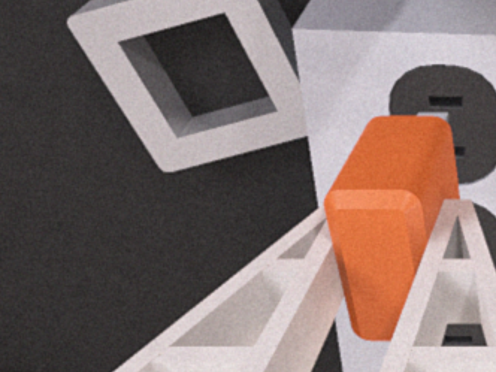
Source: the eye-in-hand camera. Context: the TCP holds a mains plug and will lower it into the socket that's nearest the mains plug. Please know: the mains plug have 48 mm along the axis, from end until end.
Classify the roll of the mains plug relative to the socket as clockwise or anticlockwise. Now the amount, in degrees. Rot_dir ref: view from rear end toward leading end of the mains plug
4 deg anticlockwise
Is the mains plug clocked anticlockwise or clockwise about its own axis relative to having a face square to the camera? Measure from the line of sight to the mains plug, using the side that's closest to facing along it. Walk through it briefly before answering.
Across its leading end, its midline runs from (422, 142) to (452, 142)
Square to the camera, that would run from (423, 136) to (451, 147)
So it's rolled about 26° anticlockwise
=> anticlockwise
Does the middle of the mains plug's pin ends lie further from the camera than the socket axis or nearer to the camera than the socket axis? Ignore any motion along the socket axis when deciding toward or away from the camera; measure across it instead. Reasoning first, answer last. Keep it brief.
Leading end at (437, 142), socket at (446, 127)
Gap along the axis ≈ 13.4 mm
Pushed straight in, it lands at (444, 113)
Its miss has a component of 13.3 px nearer to the camera
Scale that way ≈ 3.89 px/mm
Offset = 13.3 / 3.89 = 3.4 mm
=> nearer
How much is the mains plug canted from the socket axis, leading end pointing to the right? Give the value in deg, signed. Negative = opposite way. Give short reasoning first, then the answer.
Leading end at (437, 142)
30 mm back along its center line: (405, 219)
If it were straight, that would be at (420, 220)
The difference has a component of 14.6 px to the left
At about 5.58 px/mm, that's 14.6 / 5.58 = 2.6 mm
Its rear end leans asin(2.6 / 30) = 5° that way, so its leading end points to the right
=> 5
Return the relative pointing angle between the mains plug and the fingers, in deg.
0
